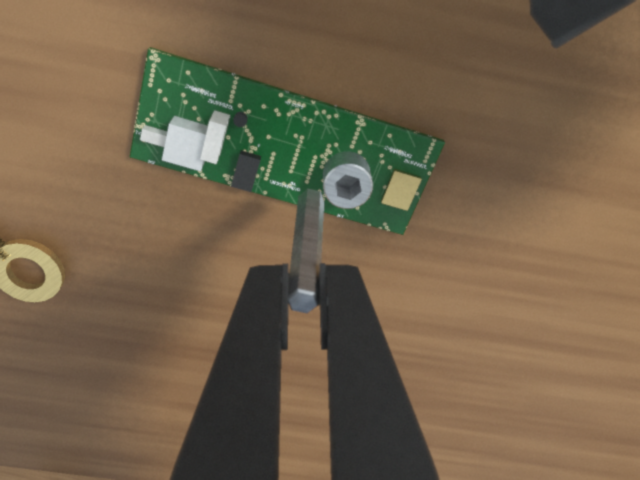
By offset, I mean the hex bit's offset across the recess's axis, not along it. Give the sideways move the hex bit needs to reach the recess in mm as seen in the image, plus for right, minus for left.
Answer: +9.7 mm

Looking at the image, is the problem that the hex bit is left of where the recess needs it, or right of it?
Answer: It's left of it.

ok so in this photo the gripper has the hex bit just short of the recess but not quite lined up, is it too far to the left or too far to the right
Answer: too far to the left

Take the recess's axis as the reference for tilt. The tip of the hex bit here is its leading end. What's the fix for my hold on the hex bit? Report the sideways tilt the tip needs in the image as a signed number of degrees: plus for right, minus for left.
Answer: -2°

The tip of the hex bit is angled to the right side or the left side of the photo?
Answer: It is angled to the right side.

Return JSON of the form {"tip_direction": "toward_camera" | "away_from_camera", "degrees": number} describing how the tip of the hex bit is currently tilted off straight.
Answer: {"tip_direction": "toward_camera", "degrees": 5}

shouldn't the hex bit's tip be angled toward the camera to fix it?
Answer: no
